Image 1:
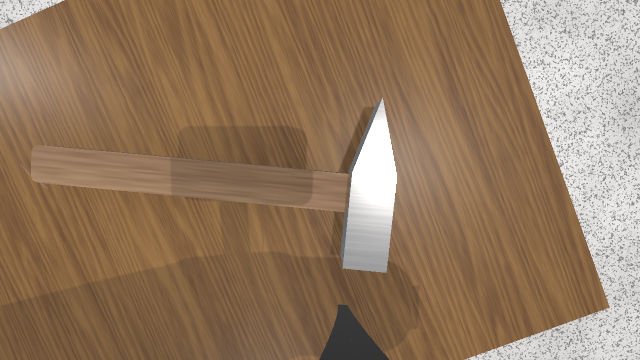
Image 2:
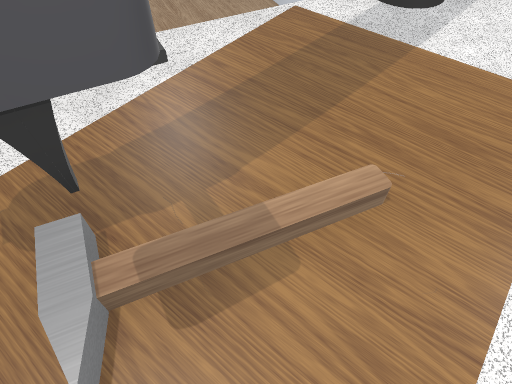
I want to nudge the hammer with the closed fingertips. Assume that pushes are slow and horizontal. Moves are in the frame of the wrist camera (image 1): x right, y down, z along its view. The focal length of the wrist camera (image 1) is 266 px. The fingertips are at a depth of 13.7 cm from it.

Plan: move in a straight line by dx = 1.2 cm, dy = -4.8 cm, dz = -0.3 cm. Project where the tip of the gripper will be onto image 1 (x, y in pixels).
(366, 219)

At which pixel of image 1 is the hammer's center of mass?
(347, 197)

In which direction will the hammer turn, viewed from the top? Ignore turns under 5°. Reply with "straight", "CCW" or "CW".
CCW

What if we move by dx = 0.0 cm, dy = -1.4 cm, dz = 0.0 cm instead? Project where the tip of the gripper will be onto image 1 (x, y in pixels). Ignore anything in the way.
(342, 284)

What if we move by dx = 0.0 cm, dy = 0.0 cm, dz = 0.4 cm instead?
(341, 308)

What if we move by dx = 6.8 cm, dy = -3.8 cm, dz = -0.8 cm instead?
(484, 241)
